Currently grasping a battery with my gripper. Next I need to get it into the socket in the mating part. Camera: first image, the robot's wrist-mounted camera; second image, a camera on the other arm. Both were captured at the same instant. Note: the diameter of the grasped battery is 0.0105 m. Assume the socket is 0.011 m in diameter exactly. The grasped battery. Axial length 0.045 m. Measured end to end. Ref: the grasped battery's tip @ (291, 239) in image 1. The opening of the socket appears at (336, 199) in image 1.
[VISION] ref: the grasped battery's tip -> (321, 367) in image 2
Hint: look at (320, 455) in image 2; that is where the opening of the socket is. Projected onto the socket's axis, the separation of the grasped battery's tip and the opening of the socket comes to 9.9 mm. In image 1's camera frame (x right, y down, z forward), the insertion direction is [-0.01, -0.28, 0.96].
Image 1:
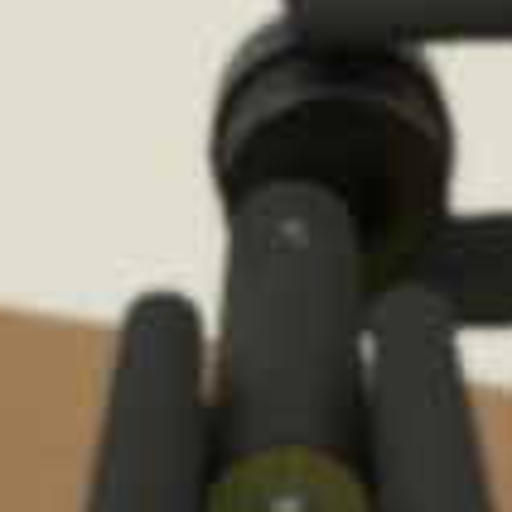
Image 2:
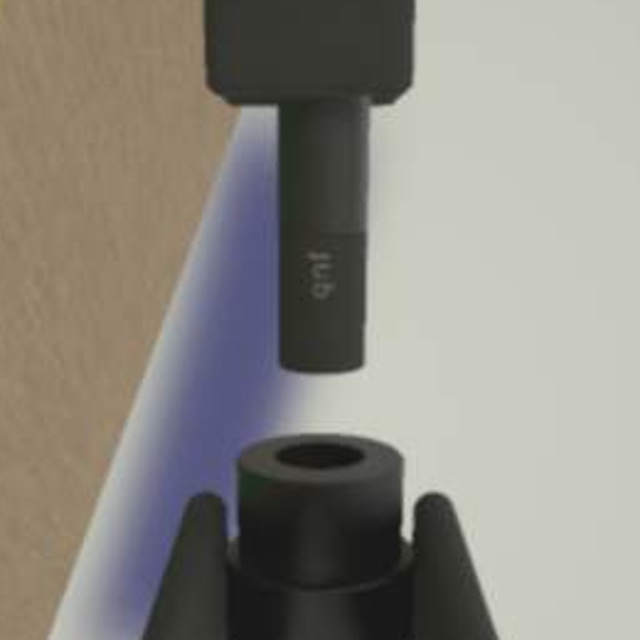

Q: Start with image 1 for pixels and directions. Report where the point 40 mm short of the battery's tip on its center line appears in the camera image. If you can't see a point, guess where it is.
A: (288, 486)
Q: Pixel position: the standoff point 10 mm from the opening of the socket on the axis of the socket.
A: (339, 242)
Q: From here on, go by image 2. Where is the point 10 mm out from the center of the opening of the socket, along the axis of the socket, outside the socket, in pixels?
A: (320, 373)
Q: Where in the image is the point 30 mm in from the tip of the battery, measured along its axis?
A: (323, 105)
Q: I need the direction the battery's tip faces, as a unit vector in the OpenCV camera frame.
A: [-0.01, 0.97, 0.25]
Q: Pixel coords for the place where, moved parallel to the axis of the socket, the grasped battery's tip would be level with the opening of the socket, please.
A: (321, 445)
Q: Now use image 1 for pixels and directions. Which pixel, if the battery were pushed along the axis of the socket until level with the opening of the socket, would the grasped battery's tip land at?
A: (291, 197)
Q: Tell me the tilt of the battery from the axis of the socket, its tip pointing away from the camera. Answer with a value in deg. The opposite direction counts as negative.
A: 0.4
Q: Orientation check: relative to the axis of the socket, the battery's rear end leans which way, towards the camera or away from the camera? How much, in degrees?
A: Towards, 0.4°
